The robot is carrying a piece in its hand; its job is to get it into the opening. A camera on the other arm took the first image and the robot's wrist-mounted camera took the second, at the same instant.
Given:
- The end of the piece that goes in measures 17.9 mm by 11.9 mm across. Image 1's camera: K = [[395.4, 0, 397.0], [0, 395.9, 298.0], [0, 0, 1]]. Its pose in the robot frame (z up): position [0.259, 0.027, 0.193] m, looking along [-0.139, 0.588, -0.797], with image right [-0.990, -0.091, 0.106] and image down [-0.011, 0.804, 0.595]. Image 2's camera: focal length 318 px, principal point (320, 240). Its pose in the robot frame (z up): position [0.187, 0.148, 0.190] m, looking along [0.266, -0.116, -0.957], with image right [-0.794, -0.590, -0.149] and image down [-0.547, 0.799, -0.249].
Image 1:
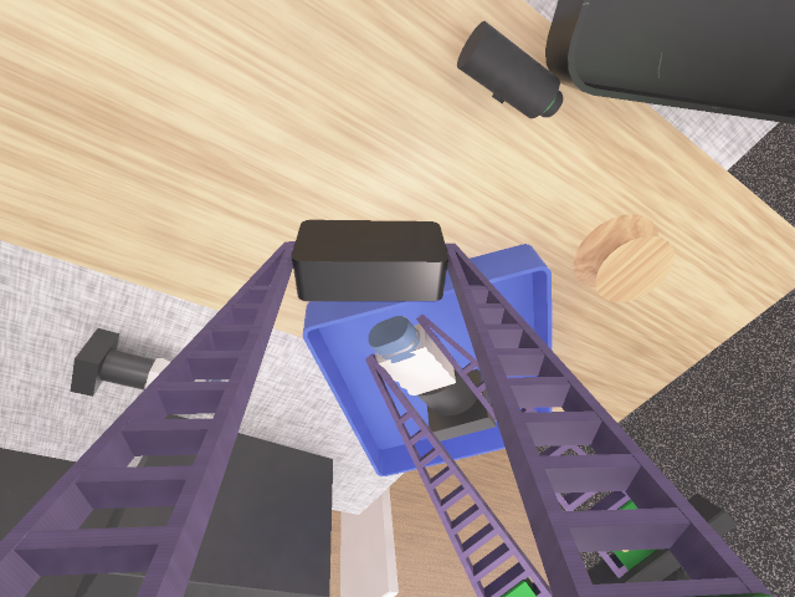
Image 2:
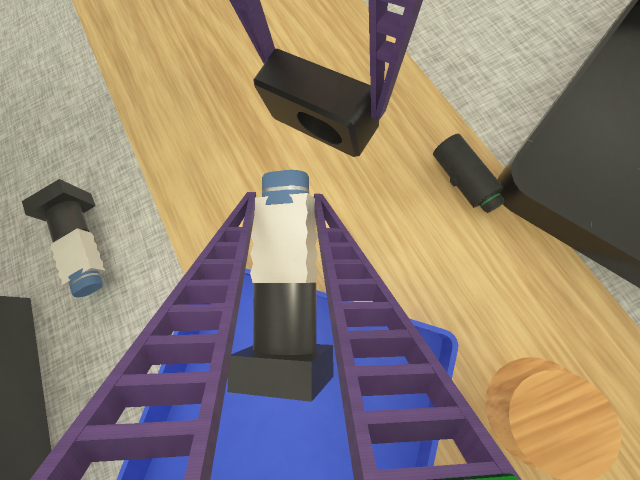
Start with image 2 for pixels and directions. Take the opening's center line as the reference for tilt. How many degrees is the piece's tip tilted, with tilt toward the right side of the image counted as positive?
-31°
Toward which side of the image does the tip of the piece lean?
Left
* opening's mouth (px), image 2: (319, 128)
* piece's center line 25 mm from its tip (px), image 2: (285, 241)
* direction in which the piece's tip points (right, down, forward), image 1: [-0.49, -0.57, -0.66]
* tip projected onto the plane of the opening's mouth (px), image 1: (389, 282)
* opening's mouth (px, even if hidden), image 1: (390, 280)
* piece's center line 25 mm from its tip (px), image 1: (418, 362)
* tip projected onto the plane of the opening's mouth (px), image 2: (317, 127)
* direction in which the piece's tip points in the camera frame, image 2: [-0.01, -0.99, 0.12]
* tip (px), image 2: (285, 175)
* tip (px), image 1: (387, 331)
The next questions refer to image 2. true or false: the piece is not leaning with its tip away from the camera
false
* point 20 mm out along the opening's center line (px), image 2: (290, 171)
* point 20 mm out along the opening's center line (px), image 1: (388, 324)
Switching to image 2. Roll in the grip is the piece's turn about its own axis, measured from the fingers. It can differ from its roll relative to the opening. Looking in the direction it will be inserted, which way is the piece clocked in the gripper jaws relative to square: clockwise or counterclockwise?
Counterclockwise
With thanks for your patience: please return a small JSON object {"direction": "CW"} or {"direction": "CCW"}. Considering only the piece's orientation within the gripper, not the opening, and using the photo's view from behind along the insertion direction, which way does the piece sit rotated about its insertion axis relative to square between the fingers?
{"direction": "CCW"}
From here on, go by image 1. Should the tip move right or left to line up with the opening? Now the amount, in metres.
right, 0.0002 m
